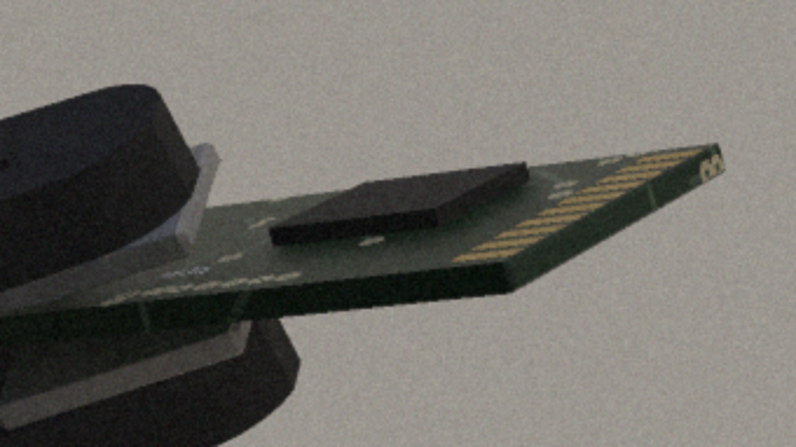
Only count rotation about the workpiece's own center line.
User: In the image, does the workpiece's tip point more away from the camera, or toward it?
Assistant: Toward
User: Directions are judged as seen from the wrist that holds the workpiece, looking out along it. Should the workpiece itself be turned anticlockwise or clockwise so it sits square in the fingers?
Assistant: Clockwise
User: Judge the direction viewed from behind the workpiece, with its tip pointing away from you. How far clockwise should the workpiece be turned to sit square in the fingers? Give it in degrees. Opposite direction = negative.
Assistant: 17
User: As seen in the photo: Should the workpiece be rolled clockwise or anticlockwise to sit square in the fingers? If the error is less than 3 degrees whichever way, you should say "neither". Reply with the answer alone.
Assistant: Anticlockwise
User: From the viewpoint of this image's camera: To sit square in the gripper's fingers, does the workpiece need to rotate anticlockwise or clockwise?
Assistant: Anticlockwise
